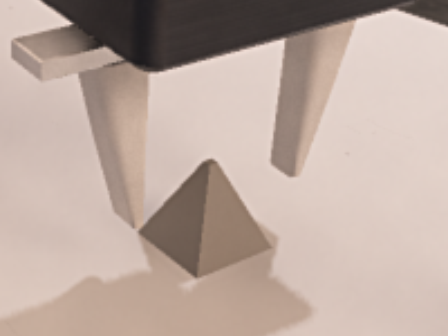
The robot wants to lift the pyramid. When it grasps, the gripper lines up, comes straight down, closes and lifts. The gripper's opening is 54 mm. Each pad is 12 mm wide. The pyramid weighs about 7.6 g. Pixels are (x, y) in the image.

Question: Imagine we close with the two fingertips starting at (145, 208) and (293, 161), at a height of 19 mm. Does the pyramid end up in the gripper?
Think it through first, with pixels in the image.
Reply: Way in: clear.
The fingers overlap it by 9 mm from their tips.
Width at the pads: 11 mm
Once gripped, the pads press on it about 25° from head-on.
Weight: about 7.6 g
Center of mass: (205, 219), 0 mm horizontally from the middle of where it's gripped
The pads can hold that.
Answer: Yes
